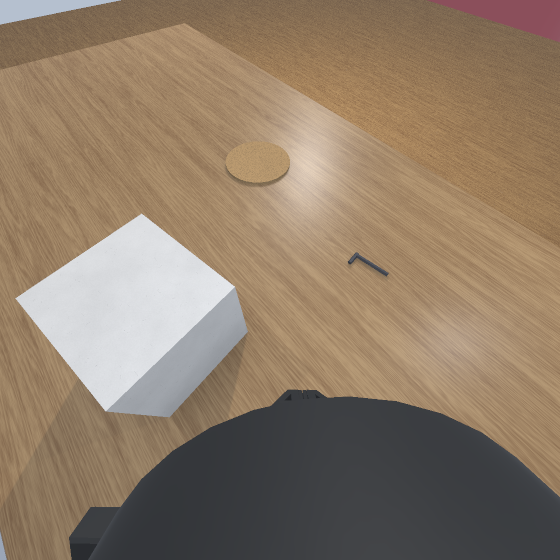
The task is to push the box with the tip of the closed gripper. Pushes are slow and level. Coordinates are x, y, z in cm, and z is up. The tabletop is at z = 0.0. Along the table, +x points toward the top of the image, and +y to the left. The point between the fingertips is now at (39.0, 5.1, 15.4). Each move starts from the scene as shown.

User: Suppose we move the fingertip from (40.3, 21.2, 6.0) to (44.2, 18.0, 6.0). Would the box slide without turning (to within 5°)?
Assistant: Yes

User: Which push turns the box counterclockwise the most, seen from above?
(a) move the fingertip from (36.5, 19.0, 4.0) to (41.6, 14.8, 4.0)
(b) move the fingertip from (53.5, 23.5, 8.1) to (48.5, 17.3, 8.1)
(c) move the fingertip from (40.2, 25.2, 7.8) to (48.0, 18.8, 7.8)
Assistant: (a)

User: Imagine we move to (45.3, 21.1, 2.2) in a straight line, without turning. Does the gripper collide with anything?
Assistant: Yes.
